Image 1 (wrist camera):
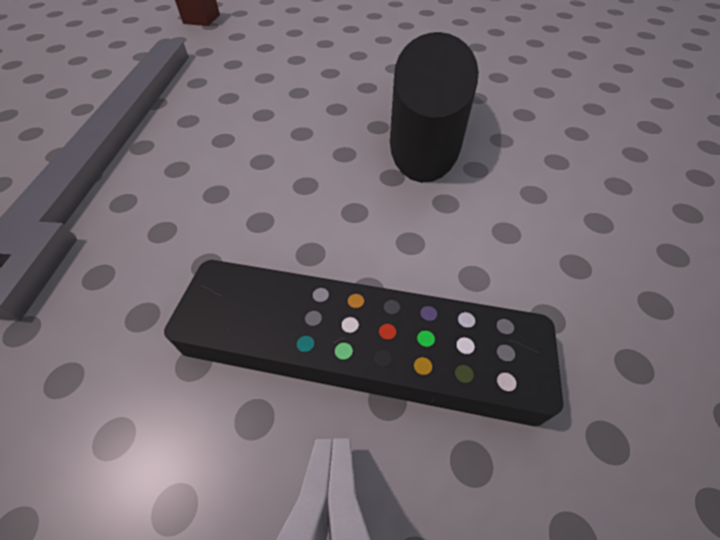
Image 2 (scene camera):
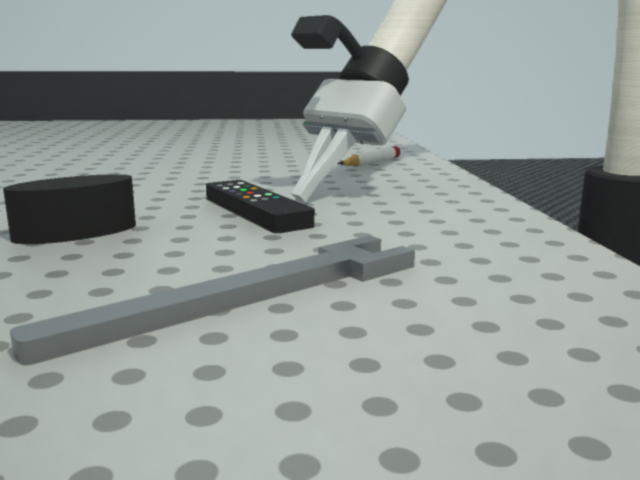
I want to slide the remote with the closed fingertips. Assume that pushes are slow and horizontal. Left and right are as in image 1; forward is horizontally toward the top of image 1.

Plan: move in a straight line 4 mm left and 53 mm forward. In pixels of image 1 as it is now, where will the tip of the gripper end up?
(328, 325)

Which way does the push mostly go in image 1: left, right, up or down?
up

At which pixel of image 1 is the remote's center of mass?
(359, 335)

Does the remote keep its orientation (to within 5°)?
No.
